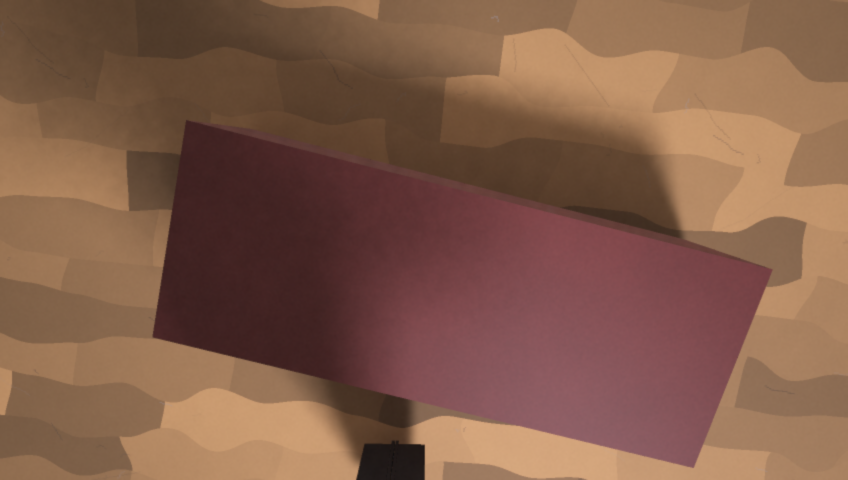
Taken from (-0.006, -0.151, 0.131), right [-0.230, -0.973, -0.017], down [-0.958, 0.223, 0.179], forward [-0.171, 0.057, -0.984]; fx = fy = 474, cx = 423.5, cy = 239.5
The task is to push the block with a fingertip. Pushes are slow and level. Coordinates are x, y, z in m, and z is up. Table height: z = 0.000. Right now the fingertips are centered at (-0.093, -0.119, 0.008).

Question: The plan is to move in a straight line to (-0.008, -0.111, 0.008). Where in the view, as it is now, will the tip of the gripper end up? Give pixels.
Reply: (284, 196)

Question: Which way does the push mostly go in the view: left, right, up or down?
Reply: up

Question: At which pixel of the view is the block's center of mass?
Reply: (451, 282)

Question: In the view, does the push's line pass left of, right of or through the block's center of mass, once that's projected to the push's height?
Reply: Left of it

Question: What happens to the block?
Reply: It slides, and turns clockwise by about 30° (seen from above).
